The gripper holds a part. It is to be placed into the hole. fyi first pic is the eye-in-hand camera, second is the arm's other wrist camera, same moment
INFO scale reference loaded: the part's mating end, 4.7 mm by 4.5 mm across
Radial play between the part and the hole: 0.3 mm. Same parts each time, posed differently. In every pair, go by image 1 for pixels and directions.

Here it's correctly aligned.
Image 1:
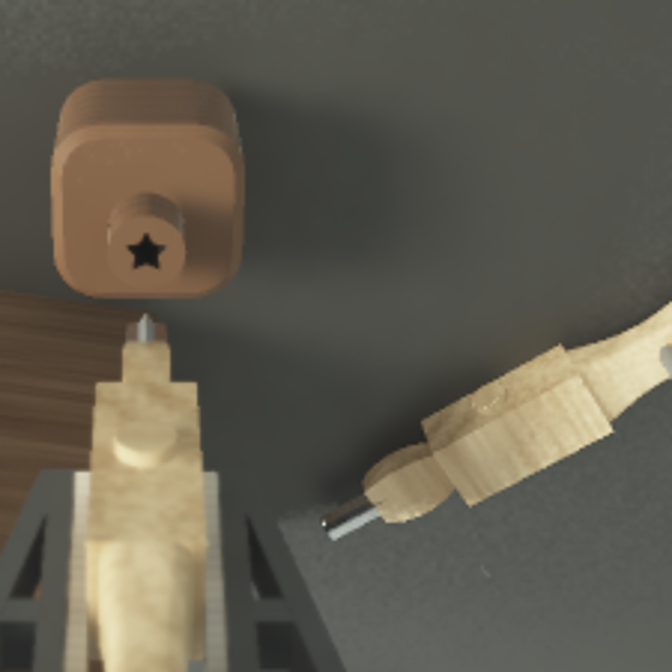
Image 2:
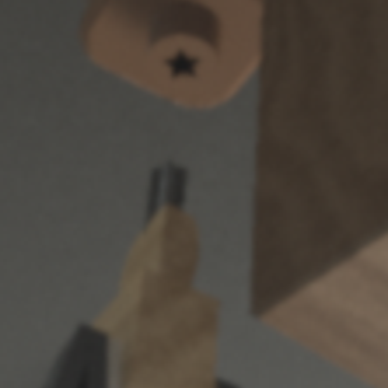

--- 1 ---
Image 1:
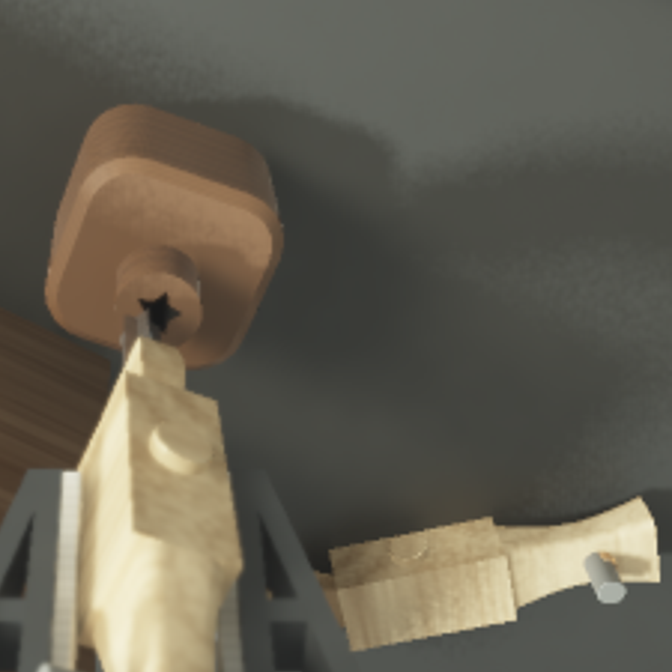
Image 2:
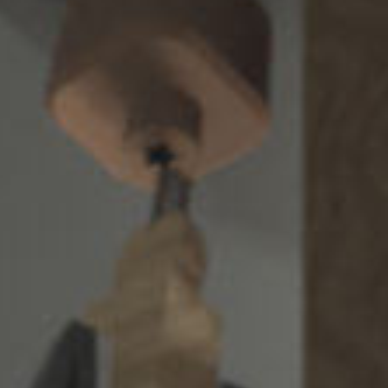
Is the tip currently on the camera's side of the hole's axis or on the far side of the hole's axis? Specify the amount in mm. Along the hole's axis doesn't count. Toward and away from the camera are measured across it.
far side, 0.3 mm
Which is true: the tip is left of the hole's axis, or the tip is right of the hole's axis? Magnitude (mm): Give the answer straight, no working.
left, 2.3 mm
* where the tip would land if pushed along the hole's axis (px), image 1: (139, 314)

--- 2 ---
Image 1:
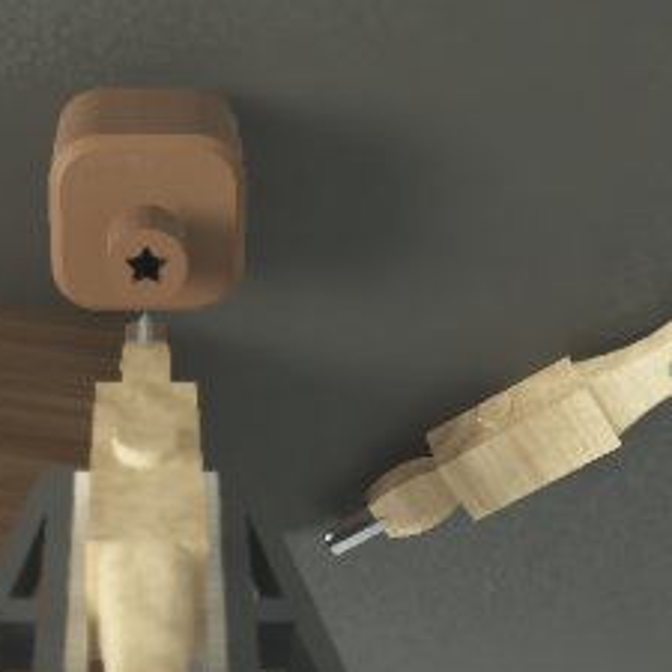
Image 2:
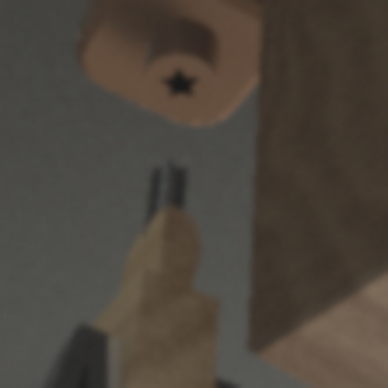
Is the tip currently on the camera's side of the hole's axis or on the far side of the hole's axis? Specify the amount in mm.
0.0 mm
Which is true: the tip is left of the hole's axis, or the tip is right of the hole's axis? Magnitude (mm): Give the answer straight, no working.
left, 0.1 mm
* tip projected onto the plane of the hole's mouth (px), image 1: (145, 266)

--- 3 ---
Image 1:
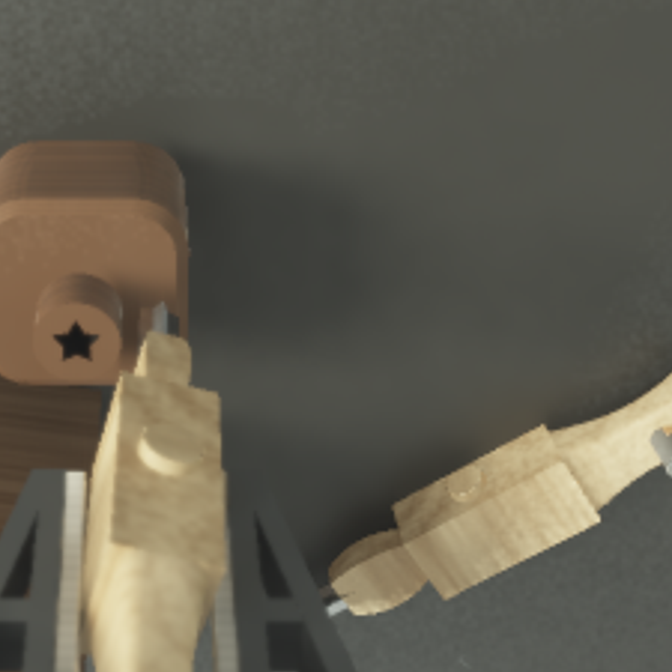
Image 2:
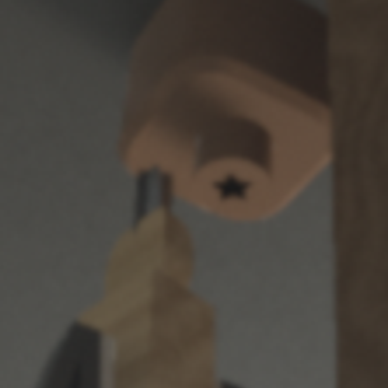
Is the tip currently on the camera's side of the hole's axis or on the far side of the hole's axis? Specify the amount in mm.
camera's side, 4.0 mm
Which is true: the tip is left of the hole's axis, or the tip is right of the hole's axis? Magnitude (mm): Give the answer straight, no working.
right, 9.6 mm
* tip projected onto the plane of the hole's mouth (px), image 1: (158, 316)

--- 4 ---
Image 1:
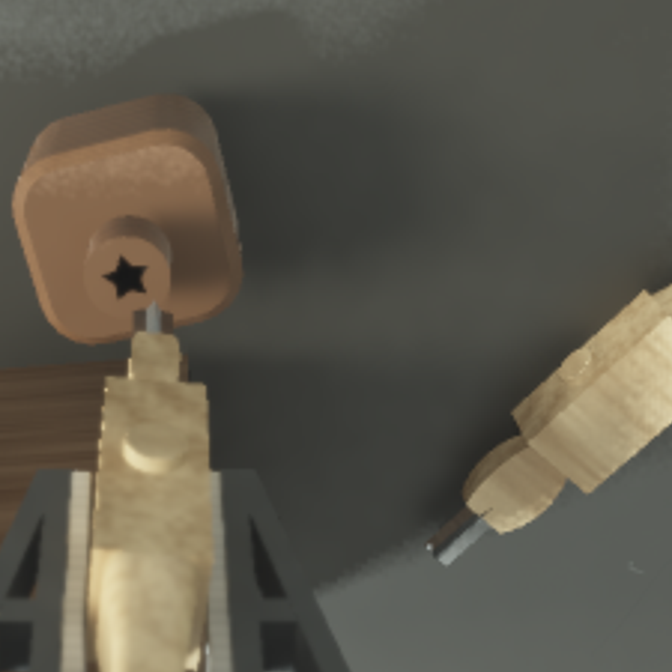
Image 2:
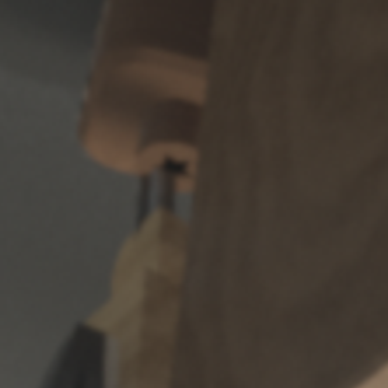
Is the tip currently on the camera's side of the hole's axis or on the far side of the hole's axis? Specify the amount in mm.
far side, 2.7 mm
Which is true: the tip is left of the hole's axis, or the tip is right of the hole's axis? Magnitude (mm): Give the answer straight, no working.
right, 3.5 mm
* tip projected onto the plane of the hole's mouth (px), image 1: (153, 301)

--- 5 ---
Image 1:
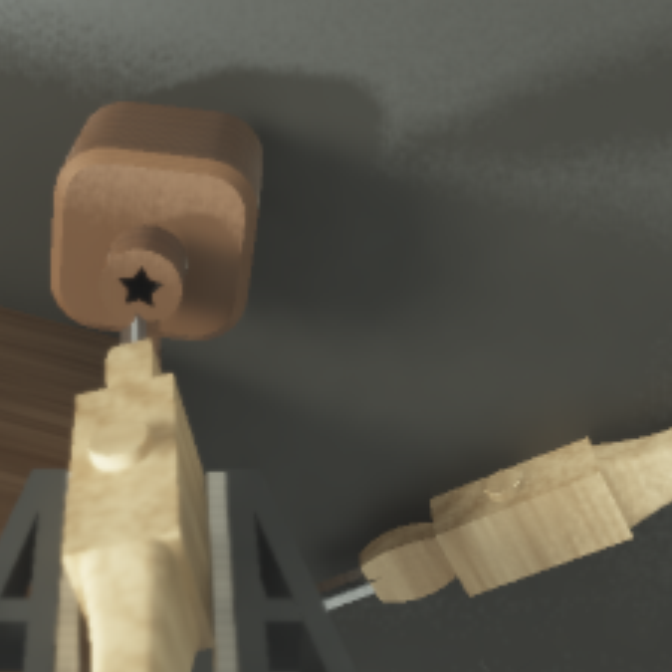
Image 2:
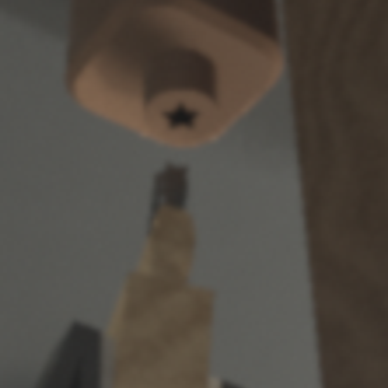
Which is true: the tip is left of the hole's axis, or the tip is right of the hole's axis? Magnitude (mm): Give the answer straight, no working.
right, 1.6 mm
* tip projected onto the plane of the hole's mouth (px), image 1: (152, 290)
